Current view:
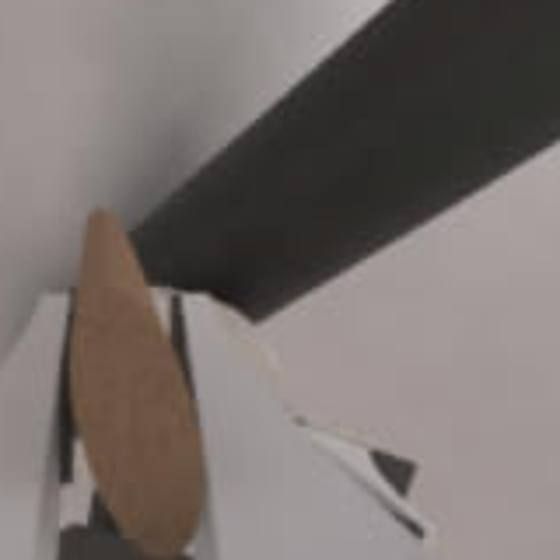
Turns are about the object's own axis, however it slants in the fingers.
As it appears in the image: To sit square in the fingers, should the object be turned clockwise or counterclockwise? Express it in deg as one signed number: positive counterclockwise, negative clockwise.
-14
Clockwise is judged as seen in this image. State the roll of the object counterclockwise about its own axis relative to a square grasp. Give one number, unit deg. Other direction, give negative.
+14
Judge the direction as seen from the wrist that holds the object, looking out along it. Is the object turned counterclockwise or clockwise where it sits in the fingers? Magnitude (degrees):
Counterclockwise, 14°
